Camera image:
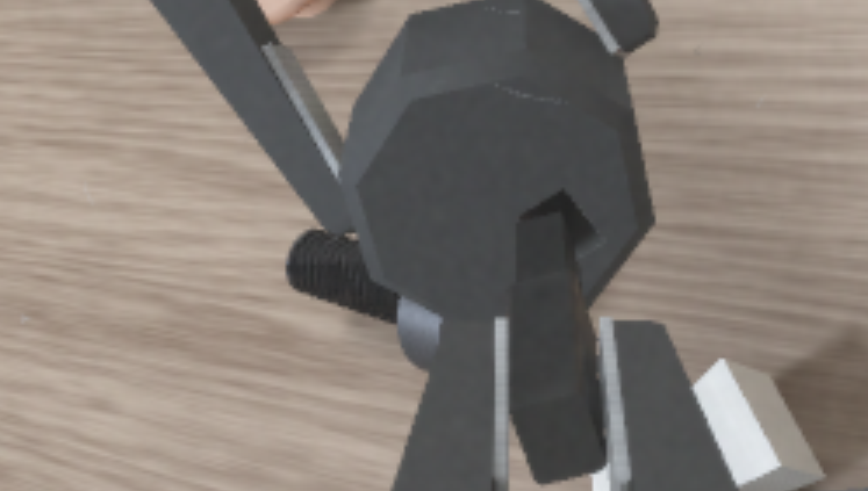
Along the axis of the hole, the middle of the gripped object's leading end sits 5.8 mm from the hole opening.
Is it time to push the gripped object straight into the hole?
Not yet. Turn the gripped object 18 deg counterclockwise, as seen from its rear end. Shift the gripped object 2 mm right and 1 mm away from the camera. Then slide it straight in.
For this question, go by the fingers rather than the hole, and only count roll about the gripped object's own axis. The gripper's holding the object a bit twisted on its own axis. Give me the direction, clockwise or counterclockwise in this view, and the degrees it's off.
Counterclockwise, 16°
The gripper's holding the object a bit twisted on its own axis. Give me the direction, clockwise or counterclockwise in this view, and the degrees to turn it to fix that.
Clockwise, 16°
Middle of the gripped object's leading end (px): (547, 243)
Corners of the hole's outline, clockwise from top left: (518, 217), (563, 188), (604, 241), (559, 269)
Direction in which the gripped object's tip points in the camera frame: [0.04, -0.49, 0.87]
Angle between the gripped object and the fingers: 0 deg
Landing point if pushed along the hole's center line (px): (546, 220)
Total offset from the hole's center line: 2 mm
